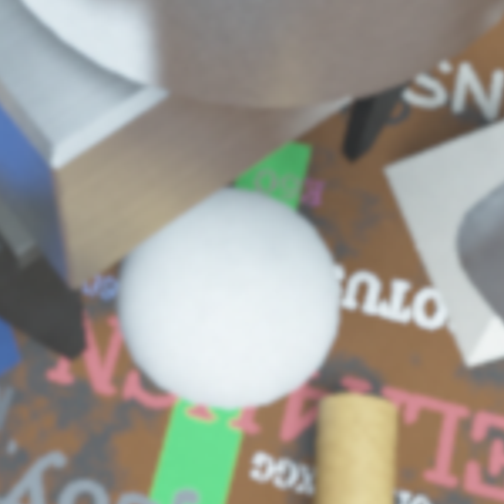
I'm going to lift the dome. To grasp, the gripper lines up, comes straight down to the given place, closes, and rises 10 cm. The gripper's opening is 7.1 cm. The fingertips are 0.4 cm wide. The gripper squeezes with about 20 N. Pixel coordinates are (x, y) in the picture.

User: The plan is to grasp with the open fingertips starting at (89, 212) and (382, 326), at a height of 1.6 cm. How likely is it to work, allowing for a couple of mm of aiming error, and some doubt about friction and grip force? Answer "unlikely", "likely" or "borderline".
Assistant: borderline
